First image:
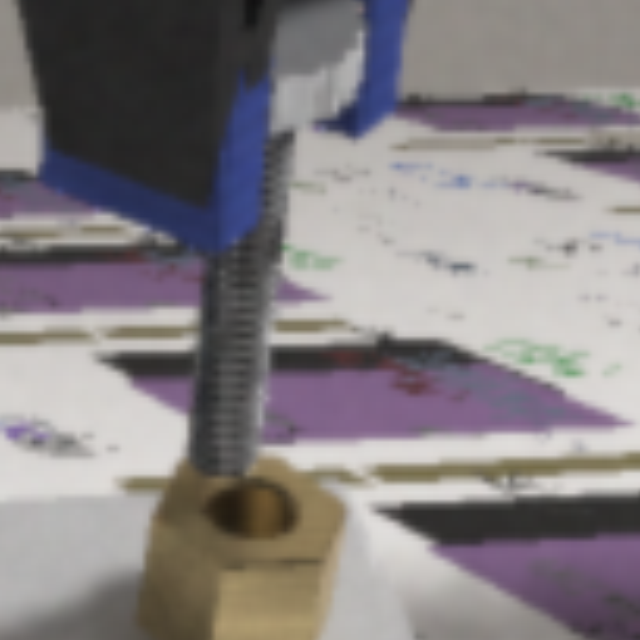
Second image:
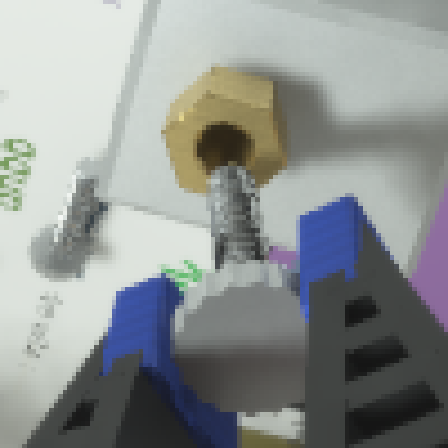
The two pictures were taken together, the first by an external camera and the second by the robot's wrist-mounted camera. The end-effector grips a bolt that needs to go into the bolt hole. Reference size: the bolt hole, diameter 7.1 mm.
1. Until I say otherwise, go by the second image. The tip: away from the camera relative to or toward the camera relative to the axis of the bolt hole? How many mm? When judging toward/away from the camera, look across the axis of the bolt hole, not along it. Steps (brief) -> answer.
The second image: tip at [231, 185], bolt hole at [224, 150]
The first image: tip at [221, 456], bolt hole at [251, 507]
Let g be the gap along the axis, d the offset away from the second image's camera, and s the offset to the right in the second image
s ≈ 1.6 mm
In the second image it looks 4.2 mm out along the axis: 0.4 g + 0.92 d - 0.01 s = 4.2
In the first image it looks 3.6 mm out along the axis: 0.8 g + 0.53 d - 0.28 s = 3.6
Solving: g = 2.8 mm, d = 3.3 mm
Final answer: Away, 3.3 mm

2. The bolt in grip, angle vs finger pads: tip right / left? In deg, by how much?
Left, 7°

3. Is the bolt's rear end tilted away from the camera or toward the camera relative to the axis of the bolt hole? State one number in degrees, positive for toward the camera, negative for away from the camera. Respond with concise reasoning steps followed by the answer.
If it were straight, the bolt would be seen about 25° from end-on
It's seen about 20° from end-on
Its rear end leans 25 - 20 = 5° toward the camera, so its tip points away from the camera
Final answer: 5

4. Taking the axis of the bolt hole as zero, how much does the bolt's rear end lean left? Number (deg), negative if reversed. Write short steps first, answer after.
Tip at [231, 185]
30 mm back along its center line: [244, 283]
If it were straight, that would be at [213, 304]
The difference has a component of 27.6 px right
At about 9.99 px/mm, that's 27.6 / 9.99 = 2.8 mm
Its rear end leans asin(2.8 / 30) = 5° that way, so its tip points left
Final answer: -5
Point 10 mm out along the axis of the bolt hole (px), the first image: [267, 406]
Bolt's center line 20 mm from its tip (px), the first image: [241, 269]
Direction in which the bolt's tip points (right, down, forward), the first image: [-0.10, 0.70, 0.71]
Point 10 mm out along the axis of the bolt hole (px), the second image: [218, 183]
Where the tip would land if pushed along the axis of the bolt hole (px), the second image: [233, 175]
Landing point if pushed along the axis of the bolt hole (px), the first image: [217, 485]
